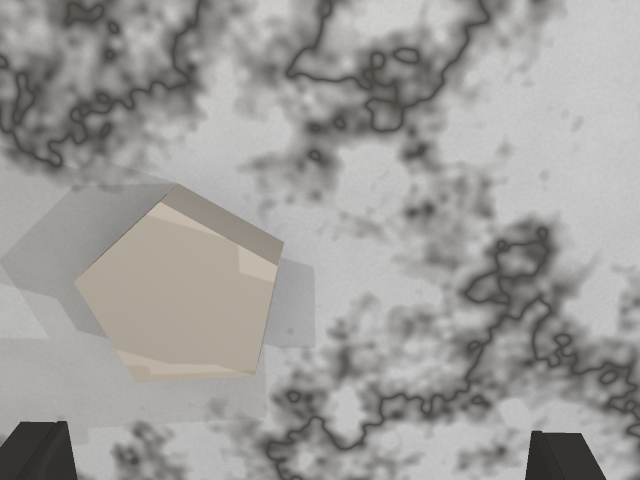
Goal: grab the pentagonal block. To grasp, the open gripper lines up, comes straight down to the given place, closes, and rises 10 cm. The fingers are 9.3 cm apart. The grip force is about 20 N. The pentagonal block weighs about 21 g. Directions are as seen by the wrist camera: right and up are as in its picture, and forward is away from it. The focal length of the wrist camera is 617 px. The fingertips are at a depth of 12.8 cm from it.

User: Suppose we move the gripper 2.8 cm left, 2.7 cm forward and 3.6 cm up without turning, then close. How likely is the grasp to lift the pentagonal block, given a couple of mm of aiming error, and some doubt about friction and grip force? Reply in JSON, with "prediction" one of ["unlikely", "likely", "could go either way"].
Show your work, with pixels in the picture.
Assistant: Open fingertips: [6, 286] and [374, 290]
Their height above the table: 0.5 cm
Way in: clear.
The fingers overlap it by 1.0 cm from their tips.
Width at the pads: 4.7 cm
Once gripped, the pads press on it head-on.
Weight: about 21 g
Center of mass: [188, 290], 0.0 cm horizontally from the middle of where it's gripped
The pads can hold that.
Answer: {"prediction": "likely"}
